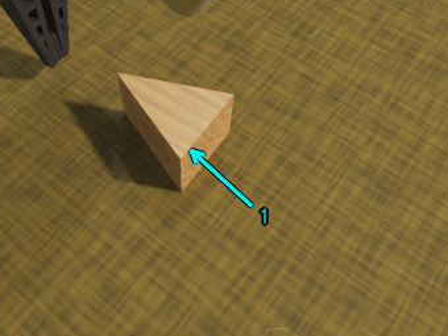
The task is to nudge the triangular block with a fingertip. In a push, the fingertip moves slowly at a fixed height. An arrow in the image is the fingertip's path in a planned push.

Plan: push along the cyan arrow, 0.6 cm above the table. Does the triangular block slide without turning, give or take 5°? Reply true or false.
true
